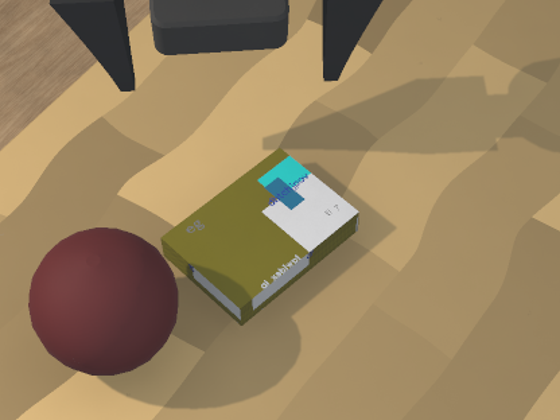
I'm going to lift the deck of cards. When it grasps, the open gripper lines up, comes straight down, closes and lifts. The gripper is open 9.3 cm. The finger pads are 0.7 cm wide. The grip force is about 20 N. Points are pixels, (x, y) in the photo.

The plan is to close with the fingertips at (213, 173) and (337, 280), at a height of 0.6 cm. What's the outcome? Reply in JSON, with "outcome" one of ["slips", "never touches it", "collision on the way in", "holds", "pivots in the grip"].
{"outcome": "holds"}
